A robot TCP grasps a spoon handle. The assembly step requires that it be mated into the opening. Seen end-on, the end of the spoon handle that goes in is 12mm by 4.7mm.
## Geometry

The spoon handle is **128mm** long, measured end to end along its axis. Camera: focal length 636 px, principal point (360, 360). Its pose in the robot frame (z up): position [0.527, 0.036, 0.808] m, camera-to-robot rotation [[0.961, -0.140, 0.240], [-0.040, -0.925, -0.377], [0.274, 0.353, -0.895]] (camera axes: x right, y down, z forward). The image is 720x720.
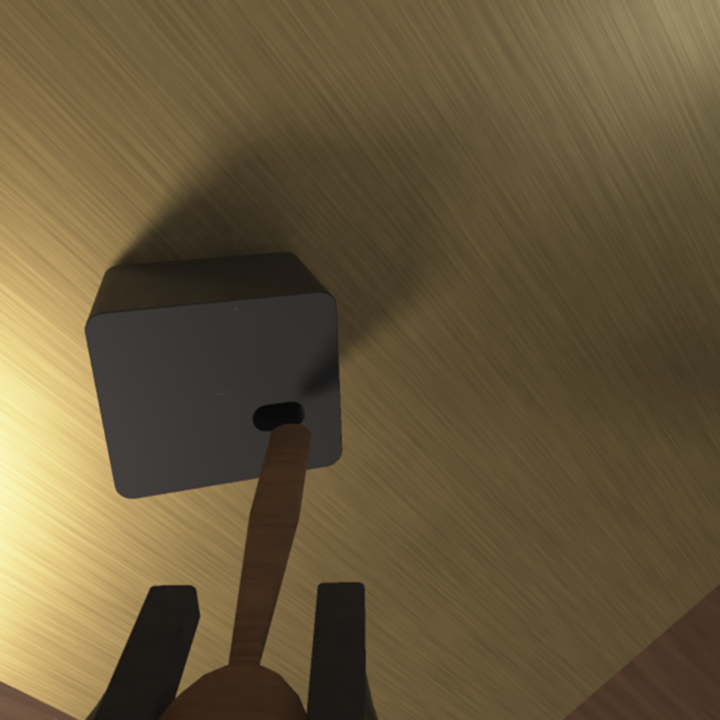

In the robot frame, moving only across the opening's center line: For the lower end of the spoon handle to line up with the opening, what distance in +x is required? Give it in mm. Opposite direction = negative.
-2.6
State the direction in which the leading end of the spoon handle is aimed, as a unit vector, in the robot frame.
[0.27, 0.00, -0.96]
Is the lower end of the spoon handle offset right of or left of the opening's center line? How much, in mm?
Right, 2.5 mm
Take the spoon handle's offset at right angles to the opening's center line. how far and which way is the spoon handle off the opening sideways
2.5 mm right
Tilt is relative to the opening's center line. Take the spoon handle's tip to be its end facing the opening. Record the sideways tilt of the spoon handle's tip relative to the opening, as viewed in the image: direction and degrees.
Right, 15°
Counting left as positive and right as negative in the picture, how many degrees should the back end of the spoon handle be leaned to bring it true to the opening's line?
-15°
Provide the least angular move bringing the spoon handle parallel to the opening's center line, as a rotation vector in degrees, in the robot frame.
[0, 16, 0]
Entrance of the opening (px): (279, 416)
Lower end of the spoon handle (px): (292, 428)
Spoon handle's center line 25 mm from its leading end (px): (283, 473)
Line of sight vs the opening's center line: 27 deg
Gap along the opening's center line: 9.3 mm
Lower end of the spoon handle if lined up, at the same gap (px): (284, 429)
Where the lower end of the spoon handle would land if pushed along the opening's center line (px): (287, 414)
